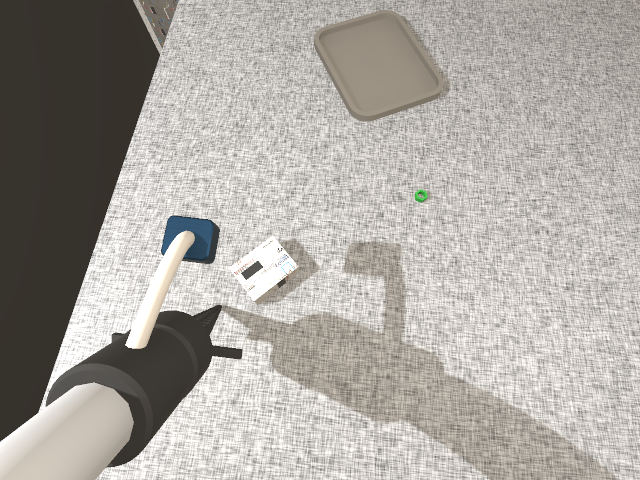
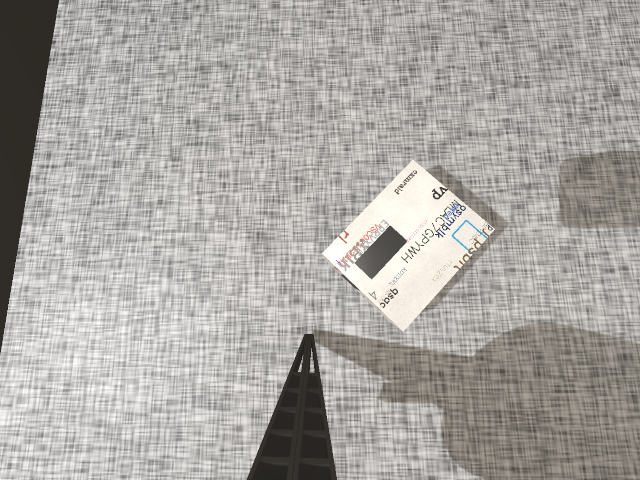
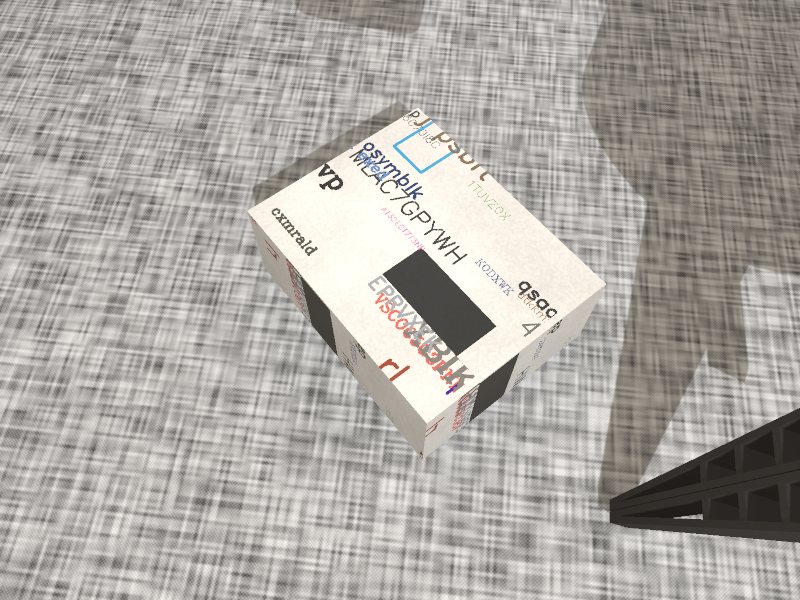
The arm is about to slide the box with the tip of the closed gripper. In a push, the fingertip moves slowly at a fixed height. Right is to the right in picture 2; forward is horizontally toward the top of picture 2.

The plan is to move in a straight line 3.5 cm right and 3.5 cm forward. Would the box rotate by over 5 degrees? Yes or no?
No

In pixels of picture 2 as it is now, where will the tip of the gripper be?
(367, 277)
